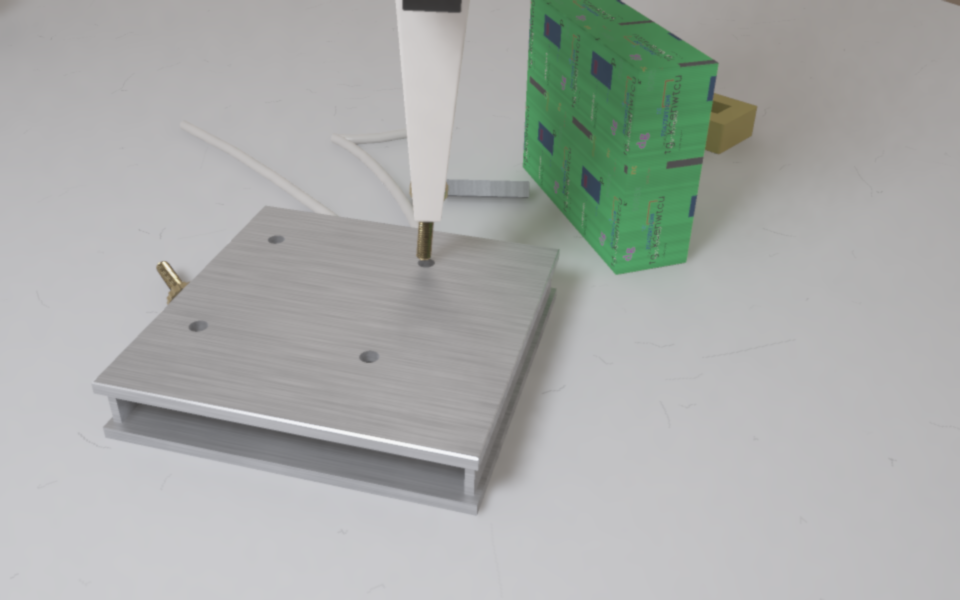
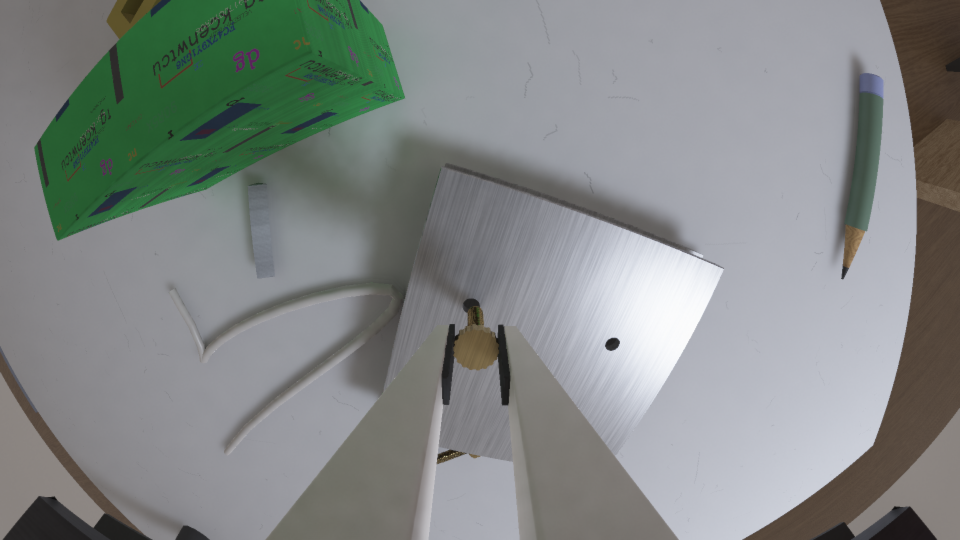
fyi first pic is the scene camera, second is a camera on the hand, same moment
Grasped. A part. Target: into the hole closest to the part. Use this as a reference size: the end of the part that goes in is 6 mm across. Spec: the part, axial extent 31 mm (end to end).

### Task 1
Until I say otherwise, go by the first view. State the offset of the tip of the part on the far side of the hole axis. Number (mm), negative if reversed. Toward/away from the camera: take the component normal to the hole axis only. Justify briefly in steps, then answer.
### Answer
The first view: tip at (423, 256), hole at (426, 262)
The second view: tip at (475, 312), hole at (471, 306)
Let g be the gap along the axis, d the offset away from the first view's camera, and s the offset to the right in the first view
s ≈ -1.0 mm
In the first view it looks 2.5 mm out along the axis: 0.85 g + 0.52 d = 2.5
In the second view it looks 1.7 mm across the axis (right is positive): -1.0 d - 0.06 s = 1.7
Solving: g = 3.9 mm, d = -1.6 mm
Answer: -1.6
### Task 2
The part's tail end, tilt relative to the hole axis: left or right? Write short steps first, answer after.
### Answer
Tip at (423, 256)
10 mm back along its center line: (425, 234)
If it were straight, that would be at (423, 234)
The difference has a component of 2.1 px right
At about 2.62 px/mm, that's 2.1 / 2.62 = 0.8 mm
Its tail end leans asin(0.8 / 10) = 5° that way, so its tip points left
Answer: Right
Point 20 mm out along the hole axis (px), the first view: (425, 217)
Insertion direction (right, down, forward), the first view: [-0.02, 0.83, 0.55]
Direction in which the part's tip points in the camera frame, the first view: [-0.10, 0.82, 0.56]
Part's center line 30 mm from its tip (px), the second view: (476, 348)
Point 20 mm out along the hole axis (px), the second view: (470, 331)
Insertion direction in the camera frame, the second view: [0.00, -0.34, 0.94]
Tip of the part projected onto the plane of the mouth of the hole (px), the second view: (475, 308)
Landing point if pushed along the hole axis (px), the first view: (423, 265)
